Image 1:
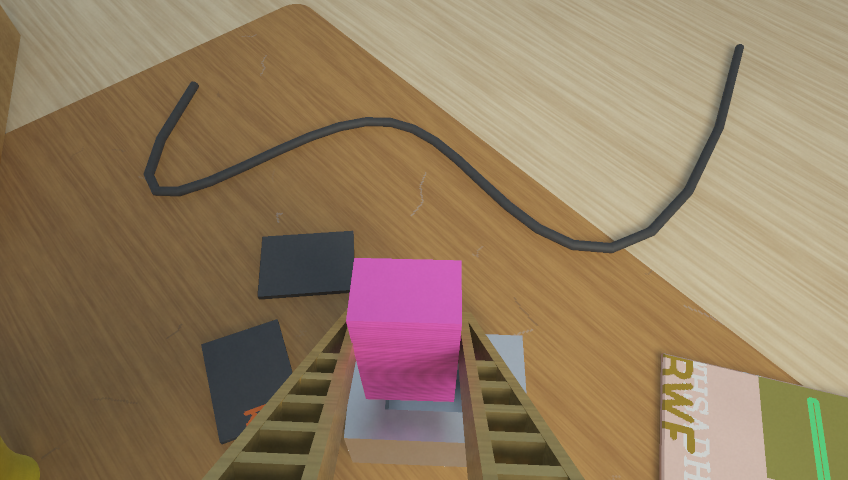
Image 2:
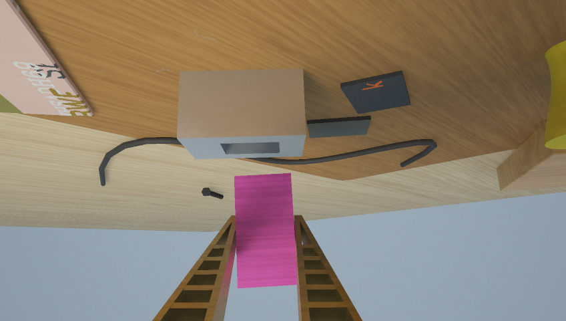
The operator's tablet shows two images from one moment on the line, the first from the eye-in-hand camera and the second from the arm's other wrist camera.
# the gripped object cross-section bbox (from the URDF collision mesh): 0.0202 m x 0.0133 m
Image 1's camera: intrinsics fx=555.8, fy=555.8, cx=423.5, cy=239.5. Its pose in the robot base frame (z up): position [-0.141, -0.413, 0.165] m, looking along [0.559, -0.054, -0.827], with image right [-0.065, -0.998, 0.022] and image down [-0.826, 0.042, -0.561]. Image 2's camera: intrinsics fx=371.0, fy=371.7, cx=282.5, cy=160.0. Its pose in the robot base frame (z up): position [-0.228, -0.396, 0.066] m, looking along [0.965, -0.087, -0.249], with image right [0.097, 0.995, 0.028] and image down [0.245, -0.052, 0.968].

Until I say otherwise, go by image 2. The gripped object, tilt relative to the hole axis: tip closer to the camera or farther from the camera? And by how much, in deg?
2° closer

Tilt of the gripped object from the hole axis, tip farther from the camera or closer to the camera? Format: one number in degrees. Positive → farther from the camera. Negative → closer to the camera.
-2

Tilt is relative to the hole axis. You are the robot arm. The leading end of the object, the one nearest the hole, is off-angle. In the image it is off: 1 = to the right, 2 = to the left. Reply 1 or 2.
2

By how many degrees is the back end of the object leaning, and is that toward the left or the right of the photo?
2°, toward the right.

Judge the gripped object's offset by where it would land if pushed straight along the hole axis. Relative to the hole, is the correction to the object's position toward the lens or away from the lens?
Away from the lens

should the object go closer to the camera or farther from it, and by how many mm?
farther from the camera, 2.7 mm

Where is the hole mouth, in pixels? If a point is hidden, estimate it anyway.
(251, 148)

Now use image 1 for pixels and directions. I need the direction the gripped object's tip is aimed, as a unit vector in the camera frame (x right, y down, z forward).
[0.01, 0.59, 0.81]

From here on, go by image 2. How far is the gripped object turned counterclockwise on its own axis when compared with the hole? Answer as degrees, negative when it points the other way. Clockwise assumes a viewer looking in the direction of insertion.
0

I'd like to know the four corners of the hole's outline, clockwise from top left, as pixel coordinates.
(219, 143), (279, 142), (279, 152), (225, 154)

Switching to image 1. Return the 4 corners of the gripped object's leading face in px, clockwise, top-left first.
(371, 345), (454, 348), (453, 401), (365, 399)

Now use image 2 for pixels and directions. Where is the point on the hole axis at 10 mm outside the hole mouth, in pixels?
(251, 173)

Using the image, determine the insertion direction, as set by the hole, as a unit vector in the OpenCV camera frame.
[-0.03, -0.97, 0.25]

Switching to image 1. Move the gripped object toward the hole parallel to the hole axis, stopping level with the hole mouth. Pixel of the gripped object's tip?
(411, 390)

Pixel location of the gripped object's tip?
(411, 373)

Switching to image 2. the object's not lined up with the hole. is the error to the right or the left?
to the right

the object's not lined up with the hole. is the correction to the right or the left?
to the left

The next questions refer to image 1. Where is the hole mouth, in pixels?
(429, 381)

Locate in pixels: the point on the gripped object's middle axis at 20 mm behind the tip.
(408, 334)

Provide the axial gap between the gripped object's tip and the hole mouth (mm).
12.2

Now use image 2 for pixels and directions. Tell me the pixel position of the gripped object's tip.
(263, 177)

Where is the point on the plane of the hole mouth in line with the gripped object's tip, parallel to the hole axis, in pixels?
(262, 146)

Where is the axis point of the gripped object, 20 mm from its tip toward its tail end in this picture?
(265, 232)
